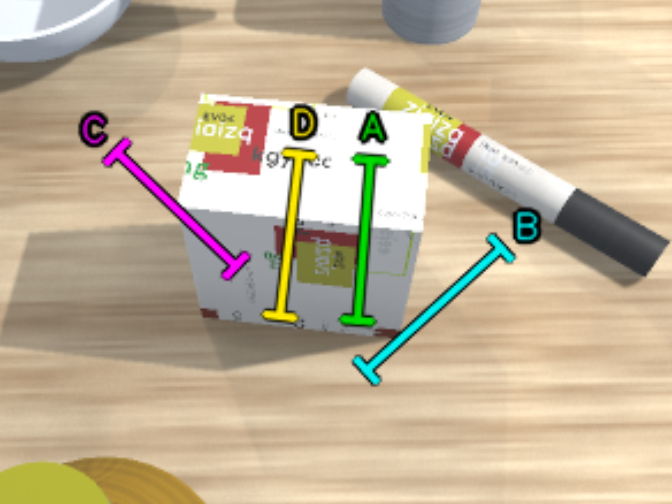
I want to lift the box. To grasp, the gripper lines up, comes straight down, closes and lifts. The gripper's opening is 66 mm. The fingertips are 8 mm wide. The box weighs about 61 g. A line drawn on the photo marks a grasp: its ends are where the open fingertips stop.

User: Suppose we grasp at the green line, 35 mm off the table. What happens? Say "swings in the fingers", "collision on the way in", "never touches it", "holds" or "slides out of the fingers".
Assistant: holds
